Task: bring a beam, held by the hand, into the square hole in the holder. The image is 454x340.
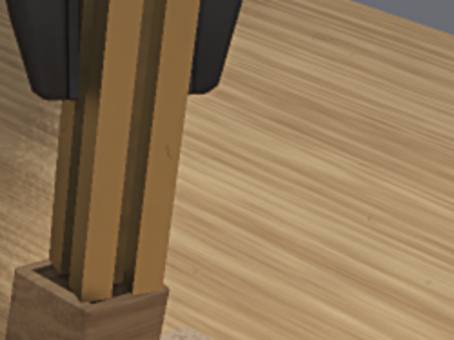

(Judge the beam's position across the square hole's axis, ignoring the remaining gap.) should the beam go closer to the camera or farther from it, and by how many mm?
farther from the camera, 1.3 mm
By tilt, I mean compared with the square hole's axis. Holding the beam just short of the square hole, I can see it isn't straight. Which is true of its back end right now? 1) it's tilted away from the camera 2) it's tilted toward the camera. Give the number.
2
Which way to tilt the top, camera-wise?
Away from the camera.
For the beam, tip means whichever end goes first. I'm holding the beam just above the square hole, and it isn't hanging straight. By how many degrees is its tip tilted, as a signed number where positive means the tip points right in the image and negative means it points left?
3°
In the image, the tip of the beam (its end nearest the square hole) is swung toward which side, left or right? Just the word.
right
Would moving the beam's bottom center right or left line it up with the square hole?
left
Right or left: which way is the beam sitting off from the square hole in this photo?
right
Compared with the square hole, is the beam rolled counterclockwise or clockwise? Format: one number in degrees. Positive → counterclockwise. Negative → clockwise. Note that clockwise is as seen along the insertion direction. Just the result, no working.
-22
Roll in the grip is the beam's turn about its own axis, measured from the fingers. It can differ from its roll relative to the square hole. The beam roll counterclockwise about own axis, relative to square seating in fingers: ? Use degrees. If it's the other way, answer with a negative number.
+10
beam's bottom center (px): (104, 274)
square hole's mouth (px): (92, 277)
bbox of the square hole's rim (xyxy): [30, 252, 154, 304]
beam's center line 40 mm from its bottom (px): (127, 59)
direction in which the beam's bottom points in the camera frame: [0.00, 0.81, 0.59]
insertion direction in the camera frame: [-0.08, 0.86, 0.50]
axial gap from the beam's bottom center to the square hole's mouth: 1.5 mm
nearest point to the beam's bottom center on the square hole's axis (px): (93, 269)
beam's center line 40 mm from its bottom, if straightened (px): (143, 50)
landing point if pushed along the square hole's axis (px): (103, 282)
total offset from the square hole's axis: 2.4 mm
